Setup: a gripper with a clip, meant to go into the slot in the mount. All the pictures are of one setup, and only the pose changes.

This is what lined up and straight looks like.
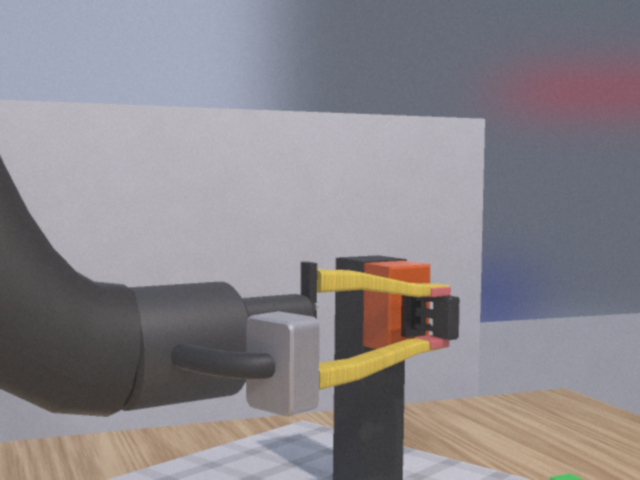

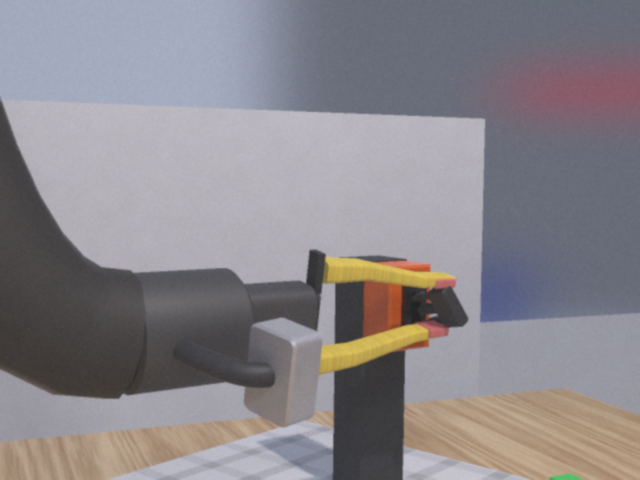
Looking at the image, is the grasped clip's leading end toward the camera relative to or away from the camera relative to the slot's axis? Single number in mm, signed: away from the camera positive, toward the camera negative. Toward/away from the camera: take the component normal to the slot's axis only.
2
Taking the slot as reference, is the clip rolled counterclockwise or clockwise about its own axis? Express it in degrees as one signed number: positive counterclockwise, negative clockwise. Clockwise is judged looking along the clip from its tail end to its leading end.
29
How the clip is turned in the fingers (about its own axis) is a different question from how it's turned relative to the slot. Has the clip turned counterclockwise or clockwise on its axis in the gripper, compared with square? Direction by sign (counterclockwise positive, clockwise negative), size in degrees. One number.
29
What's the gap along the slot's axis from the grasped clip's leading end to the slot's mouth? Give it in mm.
3 mm
